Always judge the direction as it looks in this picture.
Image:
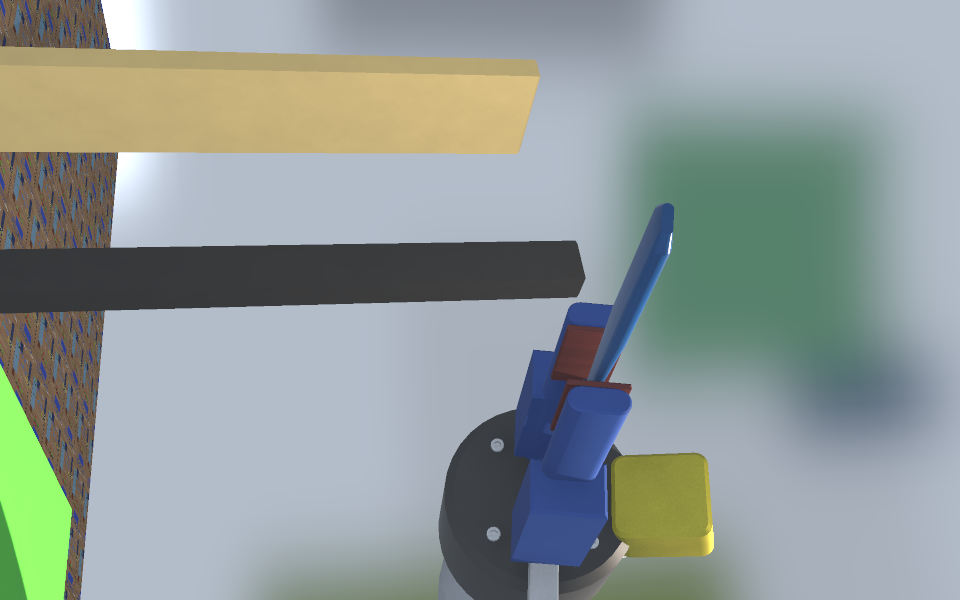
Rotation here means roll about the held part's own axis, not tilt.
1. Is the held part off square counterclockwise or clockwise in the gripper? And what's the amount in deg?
clockwise, 5°
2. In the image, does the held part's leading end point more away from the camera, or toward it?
toward
